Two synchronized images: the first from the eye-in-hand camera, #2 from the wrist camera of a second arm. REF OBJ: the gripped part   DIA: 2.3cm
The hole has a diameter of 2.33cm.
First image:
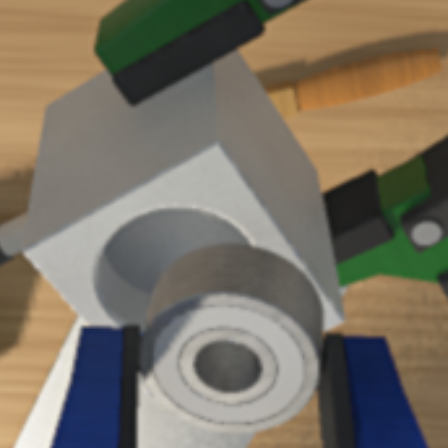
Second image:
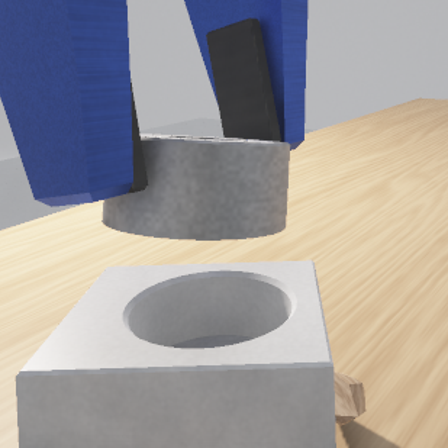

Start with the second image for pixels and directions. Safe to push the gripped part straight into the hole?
Not yet. Swing the gripped part's tail end 6° left and 6° closer to the camera, pivoting on its leading end. Move the gripped part 1.6 mm right and 8.6 mm farther from the camera. Then guide it straight in.
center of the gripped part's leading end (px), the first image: (236, 316)
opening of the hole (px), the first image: (178, 277)
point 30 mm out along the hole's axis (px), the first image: (179, 420)
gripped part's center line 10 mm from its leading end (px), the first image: (228, 364)
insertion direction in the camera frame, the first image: [0.01, -0.63, 0.78]
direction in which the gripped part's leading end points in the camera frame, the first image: [0.16, -0.62, 0.77]
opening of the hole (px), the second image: (211, 303)
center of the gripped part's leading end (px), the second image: (196, 221)
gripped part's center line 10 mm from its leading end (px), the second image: (201, 142)
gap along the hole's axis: 14.6 mm
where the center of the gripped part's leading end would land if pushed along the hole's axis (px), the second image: (200, 333)
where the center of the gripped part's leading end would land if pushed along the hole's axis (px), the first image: (231, 252)
